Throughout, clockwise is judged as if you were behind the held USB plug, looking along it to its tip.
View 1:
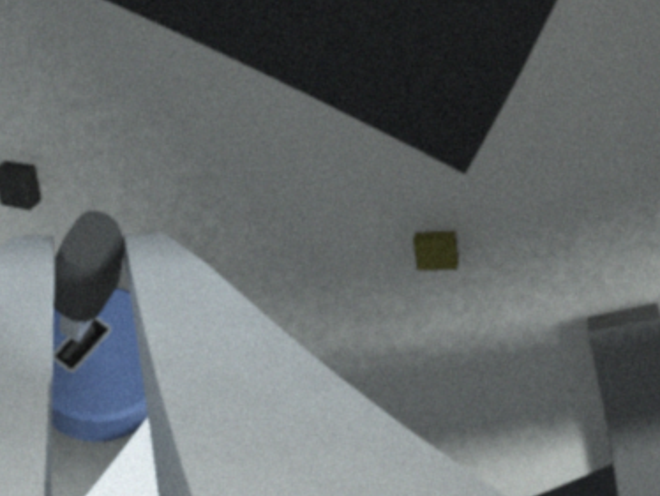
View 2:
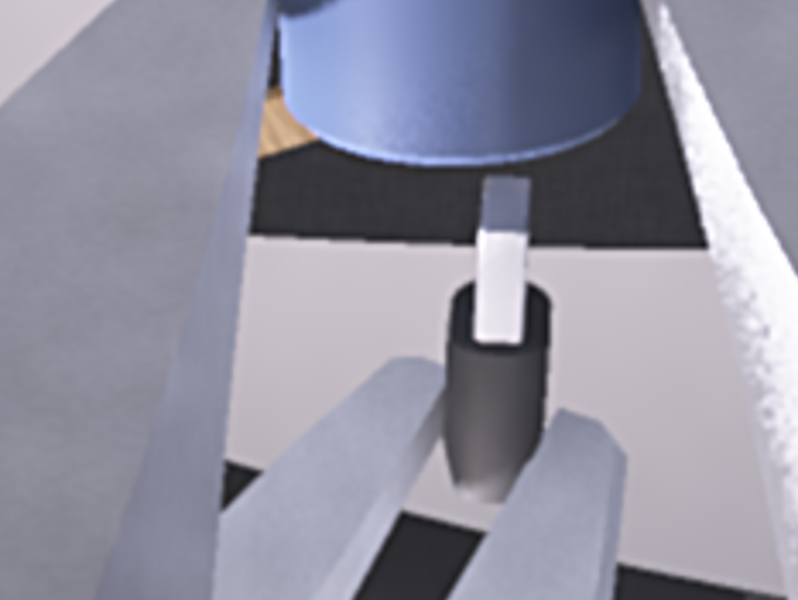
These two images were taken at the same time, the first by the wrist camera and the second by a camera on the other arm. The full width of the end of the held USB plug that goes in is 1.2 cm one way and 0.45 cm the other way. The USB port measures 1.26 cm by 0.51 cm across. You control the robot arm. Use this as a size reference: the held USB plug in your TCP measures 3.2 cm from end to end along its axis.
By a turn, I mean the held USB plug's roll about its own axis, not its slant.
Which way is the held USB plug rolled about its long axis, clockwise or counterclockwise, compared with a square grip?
clockwise

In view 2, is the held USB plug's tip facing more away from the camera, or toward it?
toward

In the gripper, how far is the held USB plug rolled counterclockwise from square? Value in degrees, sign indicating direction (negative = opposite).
-31

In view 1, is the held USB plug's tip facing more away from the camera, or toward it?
away
